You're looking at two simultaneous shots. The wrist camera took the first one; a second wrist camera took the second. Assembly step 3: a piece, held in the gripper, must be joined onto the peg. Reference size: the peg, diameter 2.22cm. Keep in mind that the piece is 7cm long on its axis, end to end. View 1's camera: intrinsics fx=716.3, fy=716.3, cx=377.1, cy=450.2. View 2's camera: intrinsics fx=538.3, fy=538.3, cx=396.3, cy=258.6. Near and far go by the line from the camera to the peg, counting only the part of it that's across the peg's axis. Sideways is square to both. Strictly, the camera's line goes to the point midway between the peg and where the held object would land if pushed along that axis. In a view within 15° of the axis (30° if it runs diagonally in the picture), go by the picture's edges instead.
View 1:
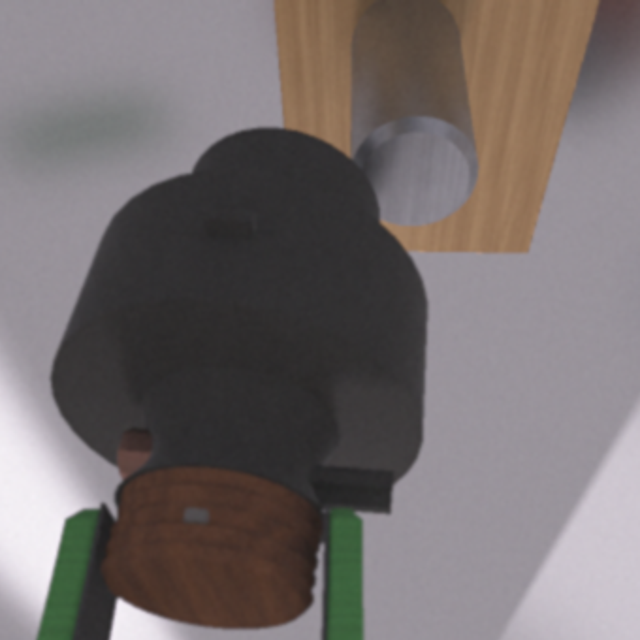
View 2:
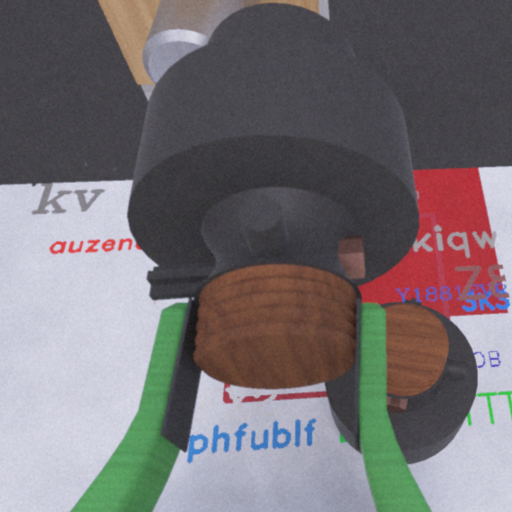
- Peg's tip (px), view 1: x=414, y=181
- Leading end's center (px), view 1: x=285, y=213
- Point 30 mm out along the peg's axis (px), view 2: x=165, y=173
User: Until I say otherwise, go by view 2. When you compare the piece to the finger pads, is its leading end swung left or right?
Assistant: Left
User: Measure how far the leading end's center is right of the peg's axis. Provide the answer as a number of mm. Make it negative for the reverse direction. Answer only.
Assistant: 19
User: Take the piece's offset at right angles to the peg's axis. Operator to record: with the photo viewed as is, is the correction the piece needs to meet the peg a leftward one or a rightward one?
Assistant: Leftward
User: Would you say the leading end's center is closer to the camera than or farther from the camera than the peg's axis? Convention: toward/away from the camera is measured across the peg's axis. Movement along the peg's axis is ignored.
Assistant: Closer
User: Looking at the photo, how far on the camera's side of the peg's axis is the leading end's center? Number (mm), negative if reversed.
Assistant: 12
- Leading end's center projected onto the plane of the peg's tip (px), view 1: x=286, y=201
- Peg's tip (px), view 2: x=191, y=75
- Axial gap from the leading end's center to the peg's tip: 3 mm
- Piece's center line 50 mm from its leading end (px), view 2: x=281, y=256
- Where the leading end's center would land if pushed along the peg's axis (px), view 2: x=284, y=61
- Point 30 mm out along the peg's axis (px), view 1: x=423, y=311
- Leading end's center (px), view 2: x=283, y=70
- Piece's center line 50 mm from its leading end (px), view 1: x=236, y=457
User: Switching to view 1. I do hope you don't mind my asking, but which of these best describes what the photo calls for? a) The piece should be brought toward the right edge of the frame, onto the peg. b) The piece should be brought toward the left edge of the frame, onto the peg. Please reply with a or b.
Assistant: a
